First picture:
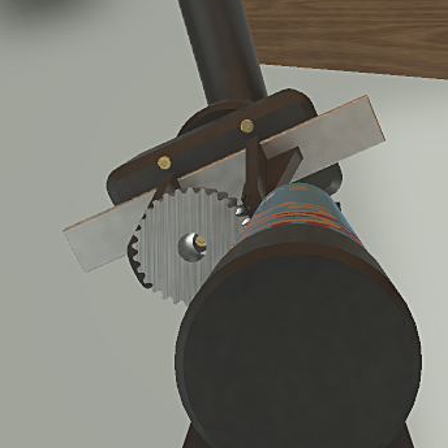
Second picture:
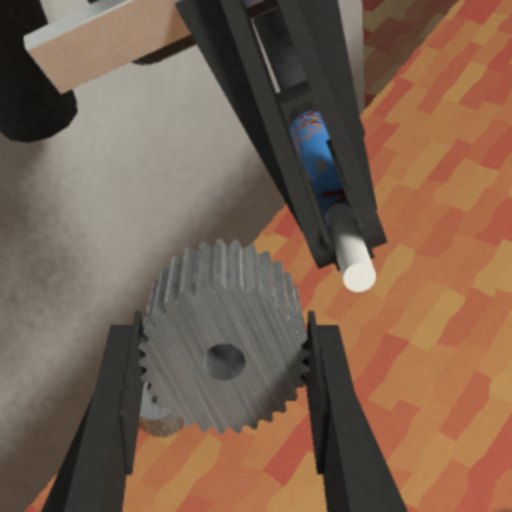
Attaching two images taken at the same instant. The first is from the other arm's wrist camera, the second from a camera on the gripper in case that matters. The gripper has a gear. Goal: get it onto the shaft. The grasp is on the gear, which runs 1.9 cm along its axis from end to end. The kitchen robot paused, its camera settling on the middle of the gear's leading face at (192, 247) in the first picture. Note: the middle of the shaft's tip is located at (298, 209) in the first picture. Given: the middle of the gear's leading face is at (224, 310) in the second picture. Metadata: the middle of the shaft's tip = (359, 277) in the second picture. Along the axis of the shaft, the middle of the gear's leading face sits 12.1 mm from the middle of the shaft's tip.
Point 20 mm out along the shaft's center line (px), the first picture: (298, 201)
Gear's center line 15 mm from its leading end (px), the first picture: (202, 242)
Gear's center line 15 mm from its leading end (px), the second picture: (224, 349)
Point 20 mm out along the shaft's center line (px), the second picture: (376, 329)
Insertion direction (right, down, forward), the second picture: [-0.01, -0.50, 0.87]
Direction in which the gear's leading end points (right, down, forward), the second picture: [-0.01, -0.44, 0.90]
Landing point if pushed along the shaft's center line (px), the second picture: (224, 280)
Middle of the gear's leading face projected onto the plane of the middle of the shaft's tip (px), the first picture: (183, 255)

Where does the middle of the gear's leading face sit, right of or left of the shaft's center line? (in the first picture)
Left

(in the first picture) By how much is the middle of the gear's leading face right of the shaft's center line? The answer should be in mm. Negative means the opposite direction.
-24.1

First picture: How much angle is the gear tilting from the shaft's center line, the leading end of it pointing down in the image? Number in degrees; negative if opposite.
-4

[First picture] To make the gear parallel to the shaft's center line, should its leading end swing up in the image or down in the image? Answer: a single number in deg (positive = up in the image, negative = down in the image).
-4

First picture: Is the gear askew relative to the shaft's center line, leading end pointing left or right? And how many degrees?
Left, 1°

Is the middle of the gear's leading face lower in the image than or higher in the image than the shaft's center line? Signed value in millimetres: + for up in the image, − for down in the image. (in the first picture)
-9.9

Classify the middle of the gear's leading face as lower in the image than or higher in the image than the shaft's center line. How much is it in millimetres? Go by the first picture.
Lower, 9.9 mm

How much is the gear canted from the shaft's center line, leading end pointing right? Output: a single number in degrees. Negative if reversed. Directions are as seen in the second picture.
-1
